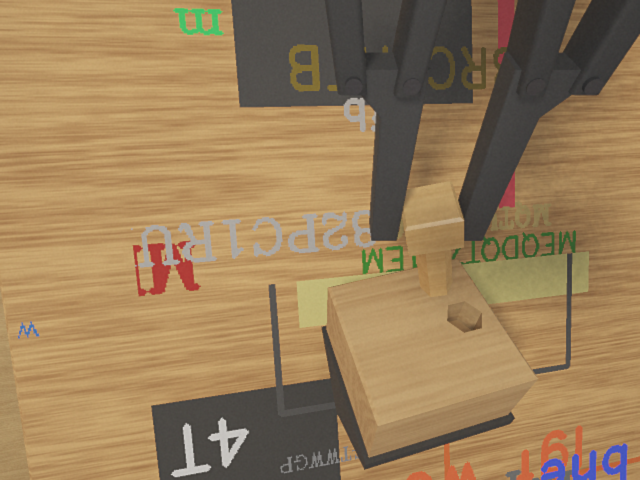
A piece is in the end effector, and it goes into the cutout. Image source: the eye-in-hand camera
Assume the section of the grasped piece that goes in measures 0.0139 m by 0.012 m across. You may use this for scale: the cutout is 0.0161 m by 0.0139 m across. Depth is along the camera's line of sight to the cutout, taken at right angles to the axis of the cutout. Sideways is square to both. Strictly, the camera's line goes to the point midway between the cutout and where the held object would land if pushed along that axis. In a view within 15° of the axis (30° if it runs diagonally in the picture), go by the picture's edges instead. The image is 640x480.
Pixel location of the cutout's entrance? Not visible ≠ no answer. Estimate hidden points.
(464, 316)
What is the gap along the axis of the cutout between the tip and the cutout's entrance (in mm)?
2
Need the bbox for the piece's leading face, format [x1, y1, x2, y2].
[420, 272, 451, 296]
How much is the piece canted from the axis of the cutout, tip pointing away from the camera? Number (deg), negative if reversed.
11
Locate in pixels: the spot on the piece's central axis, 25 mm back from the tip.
(433, 250)
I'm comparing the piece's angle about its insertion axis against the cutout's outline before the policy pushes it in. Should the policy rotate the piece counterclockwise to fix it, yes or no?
Yes.
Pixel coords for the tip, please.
(436, 284)
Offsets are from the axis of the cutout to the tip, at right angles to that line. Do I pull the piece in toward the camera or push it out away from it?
Pull it in toward the camera, 9 mm.
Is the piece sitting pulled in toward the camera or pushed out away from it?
Pushed out away from the camera, 9 mm.
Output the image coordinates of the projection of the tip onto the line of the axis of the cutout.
(465, 313)
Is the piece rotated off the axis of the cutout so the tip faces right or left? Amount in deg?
11° right
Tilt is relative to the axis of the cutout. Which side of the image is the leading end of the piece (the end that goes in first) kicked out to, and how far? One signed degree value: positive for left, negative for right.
-11°
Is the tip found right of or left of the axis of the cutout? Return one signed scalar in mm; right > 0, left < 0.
-15
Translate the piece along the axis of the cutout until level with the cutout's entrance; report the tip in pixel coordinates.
(435, 287)
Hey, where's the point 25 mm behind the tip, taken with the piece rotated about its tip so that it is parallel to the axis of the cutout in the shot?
(448, 245)
